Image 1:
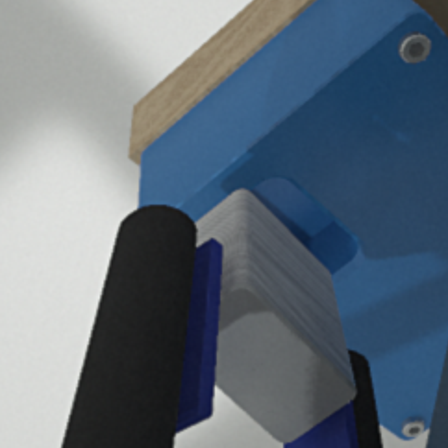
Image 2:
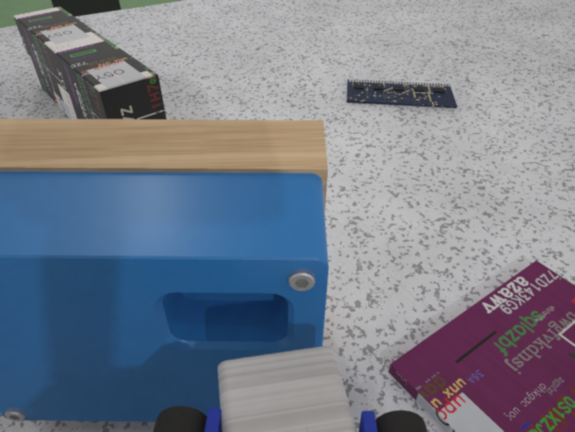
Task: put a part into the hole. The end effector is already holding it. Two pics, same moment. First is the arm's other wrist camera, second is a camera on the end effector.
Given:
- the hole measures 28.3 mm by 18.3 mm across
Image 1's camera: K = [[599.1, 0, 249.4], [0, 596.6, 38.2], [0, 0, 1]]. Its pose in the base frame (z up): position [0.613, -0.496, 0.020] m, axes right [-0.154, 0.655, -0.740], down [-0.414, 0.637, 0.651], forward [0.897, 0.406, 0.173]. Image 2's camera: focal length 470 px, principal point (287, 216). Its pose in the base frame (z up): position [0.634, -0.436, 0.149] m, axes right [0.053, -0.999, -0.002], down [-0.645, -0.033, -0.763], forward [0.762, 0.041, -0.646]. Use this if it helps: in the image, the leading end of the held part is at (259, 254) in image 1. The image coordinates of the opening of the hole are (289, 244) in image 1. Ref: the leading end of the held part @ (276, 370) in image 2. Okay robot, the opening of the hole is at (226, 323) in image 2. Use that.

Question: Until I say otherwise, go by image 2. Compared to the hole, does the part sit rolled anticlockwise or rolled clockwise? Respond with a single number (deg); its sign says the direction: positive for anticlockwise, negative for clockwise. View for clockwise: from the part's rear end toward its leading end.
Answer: -1
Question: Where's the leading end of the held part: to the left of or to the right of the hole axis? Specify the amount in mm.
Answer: Right, 11.8 mm
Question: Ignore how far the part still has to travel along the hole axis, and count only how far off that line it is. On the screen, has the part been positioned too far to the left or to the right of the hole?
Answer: It has been positioned too far to the right.
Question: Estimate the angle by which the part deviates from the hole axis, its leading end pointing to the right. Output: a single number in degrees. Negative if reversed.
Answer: -11
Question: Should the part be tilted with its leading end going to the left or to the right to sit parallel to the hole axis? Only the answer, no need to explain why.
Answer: Right
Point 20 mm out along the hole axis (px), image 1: (312, 329)
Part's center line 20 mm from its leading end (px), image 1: (263, 342)
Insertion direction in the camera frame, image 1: [-0.13, -0.39, 0.91]
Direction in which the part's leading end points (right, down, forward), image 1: [-0.01, -0.25, 0.97]
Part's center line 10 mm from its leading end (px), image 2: (284, 415)
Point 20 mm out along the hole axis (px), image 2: (215, 406)
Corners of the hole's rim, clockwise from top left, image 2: (157, 296), (287, 297), (288, 346), (171, 345)
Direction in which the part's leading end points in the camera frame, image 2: [-0.17, -0.64, 0.75]
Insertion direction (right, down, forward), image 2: [0.01, -0.65, 0.76]
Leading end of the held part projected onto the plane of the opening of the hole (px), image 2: (277, 324)
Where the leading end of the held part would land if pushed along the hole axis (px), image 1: (250, 210)
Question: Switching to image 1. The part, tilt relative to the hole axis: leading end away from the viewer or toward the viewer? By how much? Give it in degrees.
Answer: Away, 9°
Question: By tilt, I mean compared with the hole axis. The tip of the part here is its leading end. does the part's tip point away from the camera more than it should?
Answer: yes
